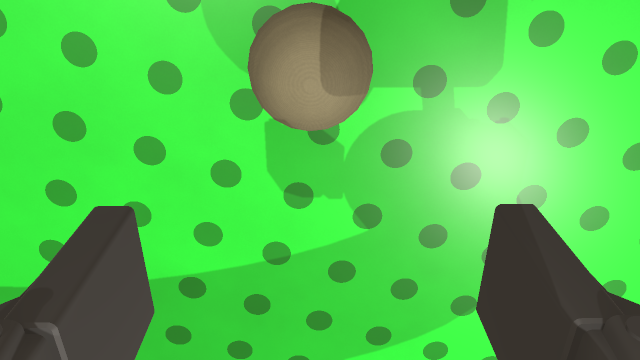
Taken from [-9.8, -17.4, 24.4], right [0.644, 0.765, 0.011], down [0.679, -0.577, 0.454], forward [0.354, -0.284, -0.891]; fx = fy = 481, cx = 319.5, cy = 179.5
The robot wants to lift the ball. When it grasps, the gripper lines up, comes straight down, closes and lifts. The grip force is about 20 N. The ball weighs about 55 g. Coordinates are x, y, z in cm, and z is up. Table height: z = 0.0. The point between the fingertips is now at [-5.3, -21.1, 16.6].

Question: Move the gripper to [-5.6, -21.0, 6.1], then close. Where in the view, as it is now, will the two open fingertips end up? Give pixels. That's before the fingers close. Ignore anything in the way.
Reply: [227, 91] and [398, 90]

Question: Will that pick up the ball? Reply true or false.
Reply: false

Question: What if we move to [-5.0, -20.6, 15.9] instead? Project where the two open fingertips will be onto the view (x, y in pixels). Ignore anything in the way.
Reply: [183, 237] and [499, 235]

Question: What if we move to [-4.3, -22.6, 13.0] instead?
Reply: [180, 236] and [418, 235]

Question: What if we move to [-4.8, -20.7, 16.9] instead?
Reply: [179, 278] and [524, 276]

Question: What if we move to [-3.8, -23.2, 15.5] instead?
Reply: [154, 320] and [431, 318]

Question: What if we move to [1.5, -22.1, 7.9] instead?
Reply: [322, 248] and [482, 247]

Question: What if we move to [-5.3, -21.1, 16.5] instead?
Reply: [148, 258] and [481, 256]
